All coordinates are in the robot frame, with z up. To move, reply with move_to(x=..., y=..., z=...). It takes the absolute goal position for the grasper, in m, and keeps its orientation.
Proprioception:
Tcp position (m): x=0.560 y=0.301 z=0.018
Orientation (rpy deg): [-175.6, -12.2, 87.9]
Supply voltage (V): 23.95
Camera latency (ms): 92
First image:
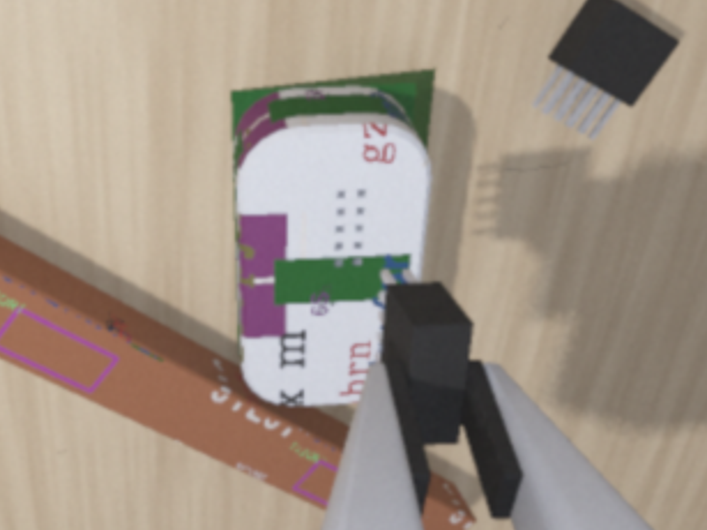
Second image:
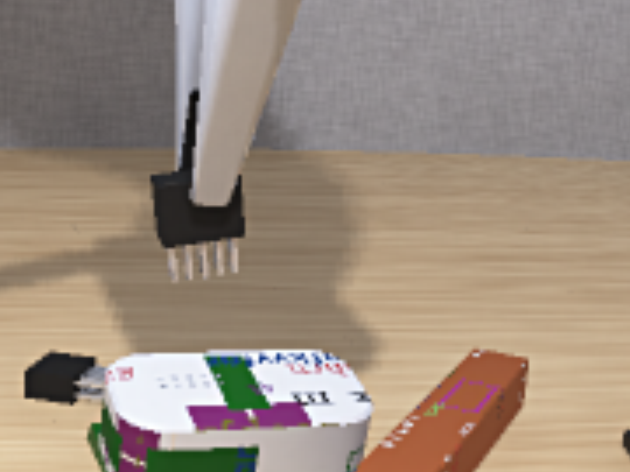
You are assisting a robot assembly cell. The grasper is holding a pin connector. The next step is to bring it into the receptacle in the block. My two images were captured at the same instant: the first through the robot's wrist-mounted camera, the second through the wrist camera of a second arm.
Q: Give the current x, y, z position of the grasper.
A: x=0.560 y=0.301 z=0.018
